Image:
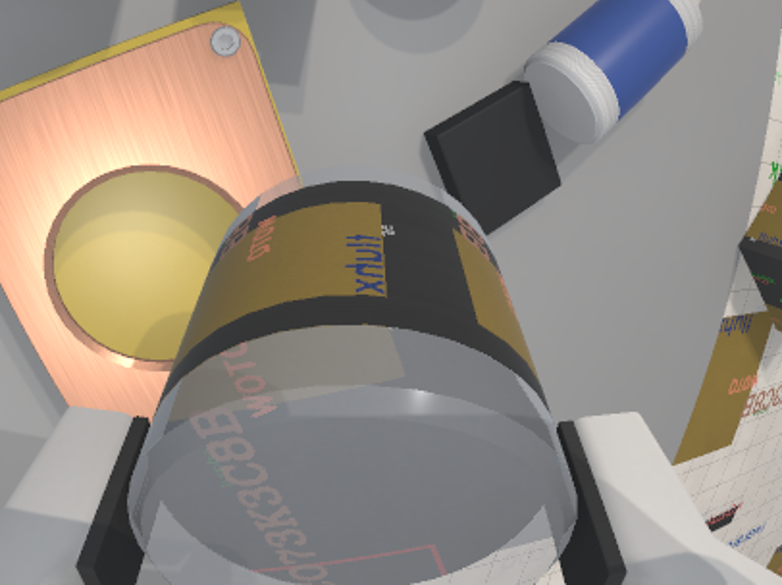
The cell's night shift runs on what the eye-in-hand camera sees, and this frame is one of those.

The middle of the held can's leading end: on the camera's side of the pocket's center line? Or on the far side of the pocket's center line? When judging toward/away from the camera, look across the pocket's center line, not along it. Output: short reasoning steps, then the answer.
Leading end at [354, 292], pocket at [154, 274]
Gap along the axis ≈ 46.2 mm
Pushed straight in, it lands at [309, 211]
Its miss has a component of 38.9 px towards the camera
Scale that way ≈ 3.9 px/mm
Offset = 38.9 / 3.9 = 10.0 mm
Answer: camera's side
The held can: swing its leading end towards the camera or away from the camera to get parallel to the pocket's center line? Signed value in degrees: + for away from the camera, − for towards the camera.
7
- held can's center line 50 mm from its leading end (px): [352, 524]
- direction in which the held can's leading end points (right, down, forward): [0.02, -0.32, 0.95]
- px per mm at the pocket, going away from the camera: 3.8
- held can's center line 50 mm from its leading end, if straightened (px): [462, 474]
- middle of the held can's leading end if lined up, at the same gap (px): [142, 376]
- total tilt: 16°
